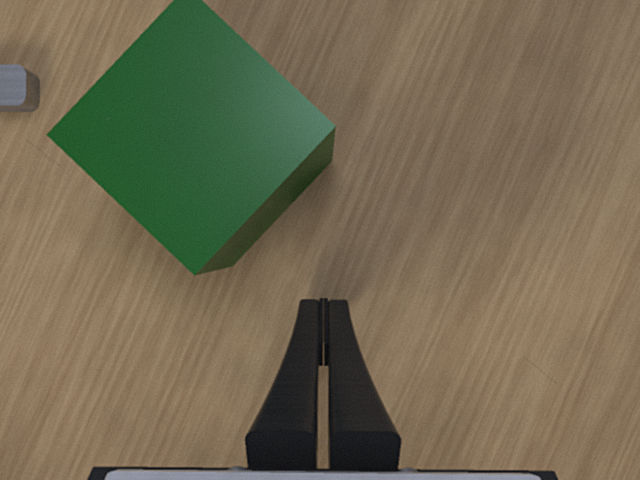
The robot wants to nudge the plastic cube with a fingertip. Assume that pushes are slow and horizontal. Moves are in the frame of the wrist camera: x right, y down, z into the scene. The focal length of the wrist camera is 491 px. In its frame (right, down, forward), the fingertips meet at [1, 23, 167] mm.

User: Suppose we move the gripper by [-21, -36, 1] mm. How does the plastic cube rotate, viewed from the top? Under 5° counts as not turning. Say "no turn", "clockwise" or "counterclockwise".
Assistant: no turn
